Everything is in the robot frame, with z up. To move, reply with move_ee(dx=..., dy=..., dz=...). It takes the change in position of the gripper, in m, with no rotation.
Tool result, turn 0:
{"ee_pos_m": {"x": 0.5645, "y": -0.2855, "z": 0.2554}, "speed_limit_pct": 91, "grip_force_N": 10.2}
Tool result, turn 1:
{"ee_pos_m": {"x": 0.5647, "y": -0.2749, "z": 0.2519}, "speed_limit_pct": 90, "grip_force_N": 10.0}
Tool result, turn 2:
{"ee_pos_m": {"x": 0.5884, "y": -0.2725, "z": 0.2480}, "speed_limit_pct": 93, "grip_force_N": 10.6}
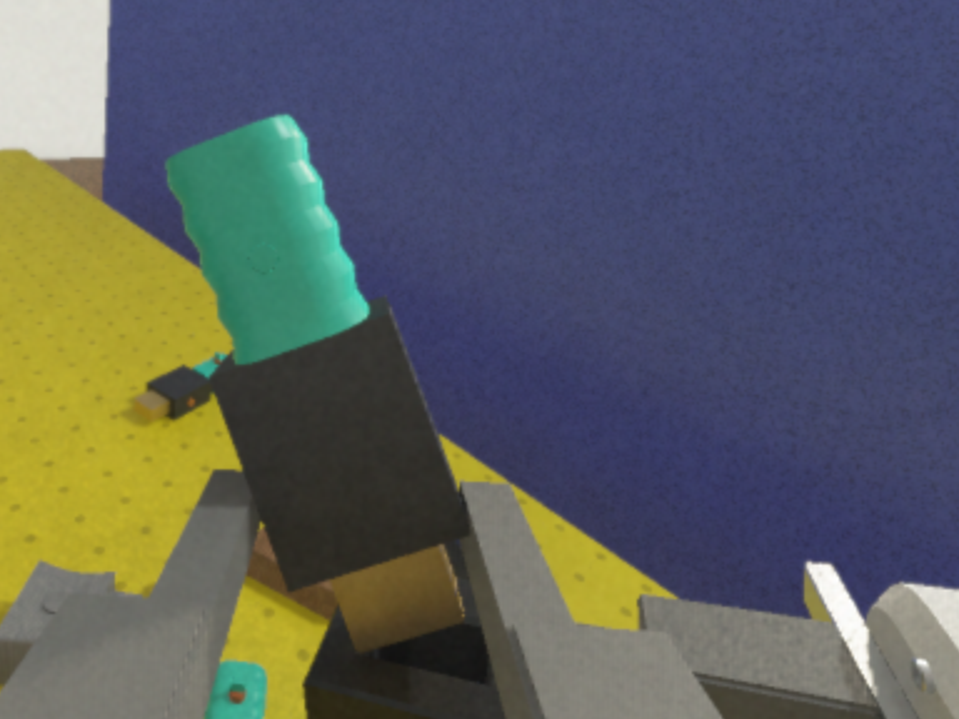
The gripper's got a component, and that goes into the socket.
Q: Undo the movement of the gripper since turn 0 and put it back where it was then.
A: move_ee(dx=-0.0239, dy=-0.0130, dz=0.0074)
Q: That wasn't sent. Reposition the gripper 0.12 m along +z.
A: move_ee(dx=0.0000, dy=0.0000, dz=0.1200)
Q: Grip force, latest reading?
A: 10.6 N
